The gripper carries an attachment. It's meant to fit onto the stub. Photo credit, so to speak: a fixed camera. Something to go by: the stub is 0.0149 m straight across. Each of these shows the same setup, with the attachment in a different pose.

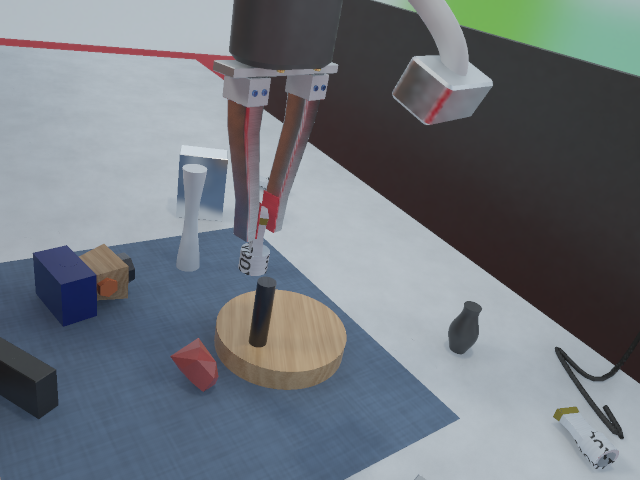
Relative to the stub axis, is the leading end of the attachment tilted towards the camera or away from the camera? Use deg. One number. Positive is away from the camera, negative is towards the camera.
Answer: -0.8
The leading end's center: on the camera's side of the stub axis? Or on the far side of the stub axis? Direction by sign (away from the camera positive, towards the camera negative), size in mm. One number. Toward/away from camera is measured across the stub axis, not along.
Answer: +1
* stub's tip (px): (266, 281)
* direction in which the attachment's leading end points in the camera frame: [-0.19, 0.88, 0.45]

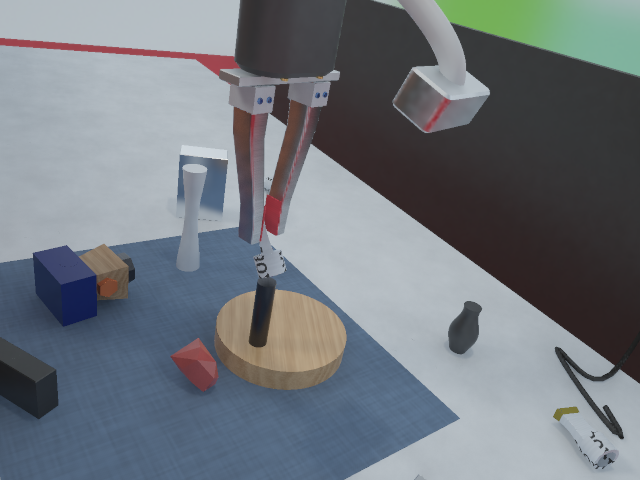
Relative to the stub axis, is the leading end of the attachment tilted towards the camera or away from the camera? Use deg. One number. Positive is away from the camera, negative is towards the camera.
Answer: -24.1
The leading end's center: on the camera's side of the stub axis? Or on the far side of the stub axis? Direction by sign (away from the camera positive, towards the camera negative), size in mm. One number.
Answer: -2
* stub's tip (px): (266, 281)
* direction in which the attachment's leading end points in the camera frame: [0.25, 0.97, 0.09]

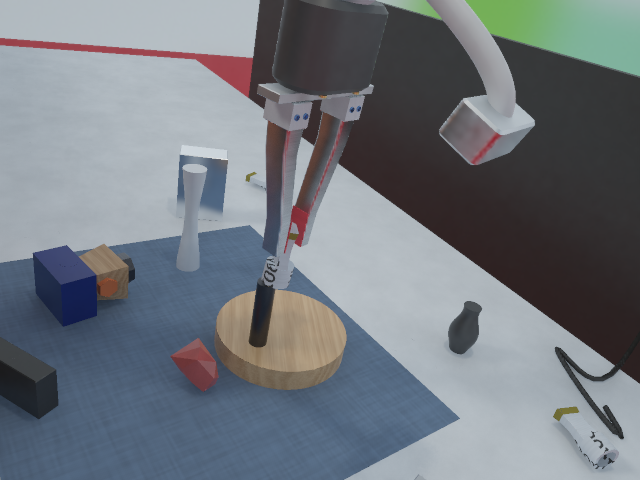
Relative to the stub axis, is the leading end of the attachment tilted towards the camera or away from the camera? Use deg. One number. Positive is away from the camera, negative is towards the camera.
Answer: -2.2
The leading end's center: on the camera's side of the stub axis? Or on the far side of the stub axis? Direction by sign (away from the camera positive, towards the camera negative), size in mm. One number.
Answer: 0
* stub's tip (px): (266, 281)
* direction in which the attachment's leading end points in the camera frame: [-0.28, 0.87, 0.41]
